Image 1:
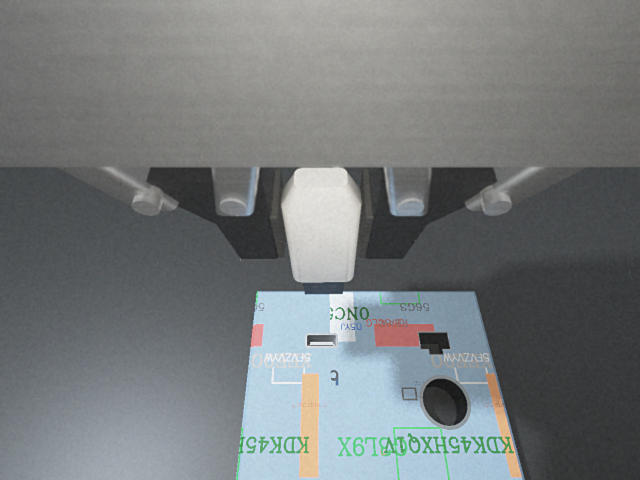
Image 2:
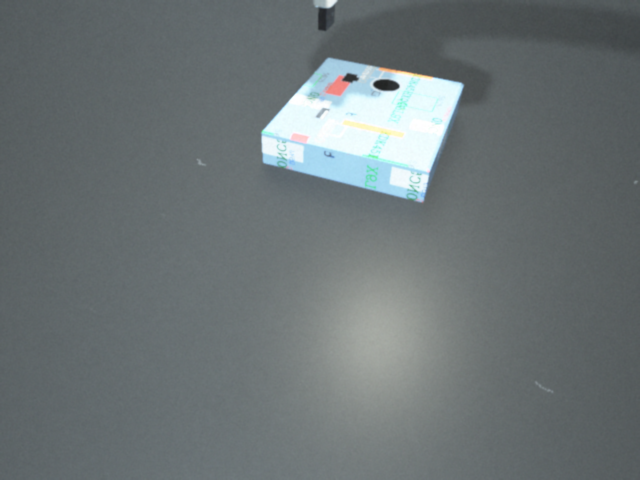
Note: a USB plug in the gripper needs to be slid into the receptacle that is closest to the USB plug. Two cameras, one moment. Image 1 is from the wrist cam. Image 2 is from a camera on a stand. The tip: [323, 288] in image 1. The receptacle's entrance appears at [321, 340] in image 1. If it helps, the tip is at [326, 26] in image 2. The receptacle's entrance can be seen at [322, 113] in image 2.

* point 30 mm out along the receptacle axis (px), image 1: [321, 311]
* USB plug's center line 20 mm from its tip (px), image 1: [322, 254]
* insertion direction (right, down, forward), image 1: [0.00, 0.58, 0.82]
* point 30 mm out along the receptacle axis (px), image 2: [324, 61]
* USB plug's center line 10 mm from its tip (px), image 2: [326, 6]
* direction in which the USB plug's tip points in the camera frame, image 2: [-0.02, 0.72, 0.69]
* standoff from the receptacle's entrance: 48.2 mm
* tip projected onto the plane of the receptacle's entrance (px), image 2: [323, 112]
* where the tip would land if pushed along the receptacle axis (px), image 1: [323, 340]
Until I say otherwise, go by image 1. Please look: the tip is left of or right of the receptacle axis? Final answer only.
right
